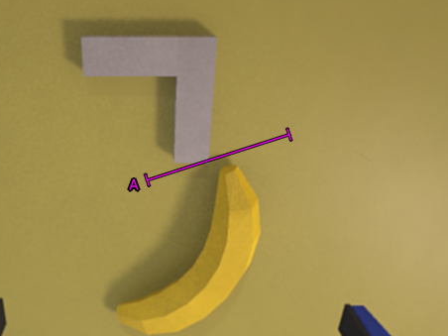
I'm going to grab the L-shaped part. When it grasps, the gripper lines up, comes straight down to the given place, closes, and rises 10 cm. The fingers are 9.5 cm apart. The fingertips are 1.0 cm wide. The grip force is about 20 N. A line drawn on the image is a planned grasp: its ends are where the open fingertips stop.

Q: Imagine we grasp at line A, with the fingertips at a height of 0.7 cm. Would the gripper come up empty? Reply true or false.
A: true
